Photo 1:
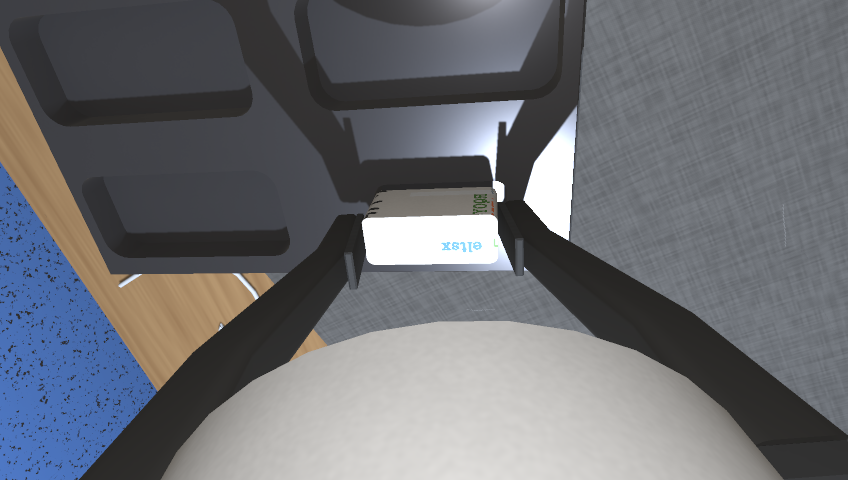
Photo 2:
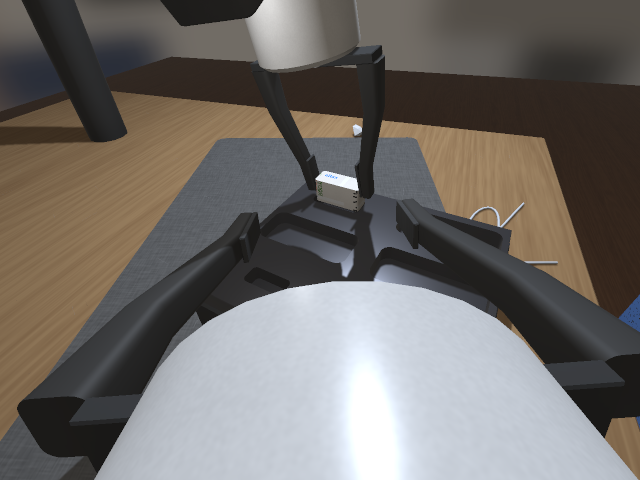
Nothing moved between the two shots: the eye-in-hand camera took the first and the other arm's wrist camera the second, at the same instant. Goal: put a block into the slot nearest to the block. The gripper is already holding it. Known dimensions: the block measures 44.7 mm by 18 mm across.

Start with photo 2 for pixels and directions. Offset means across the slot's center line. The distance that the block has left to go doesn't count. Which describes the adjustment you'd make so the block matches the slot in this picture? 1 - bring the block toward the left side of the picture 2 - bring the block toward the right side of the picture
1

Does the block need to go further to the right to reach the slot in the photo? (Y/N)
N

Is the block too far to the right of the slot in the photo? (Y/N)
Y

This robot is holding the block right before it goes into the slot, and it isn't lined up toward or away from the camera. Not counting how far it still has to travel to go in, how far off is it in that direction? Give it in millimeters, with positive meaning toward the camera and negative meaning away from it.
+0.7 mm
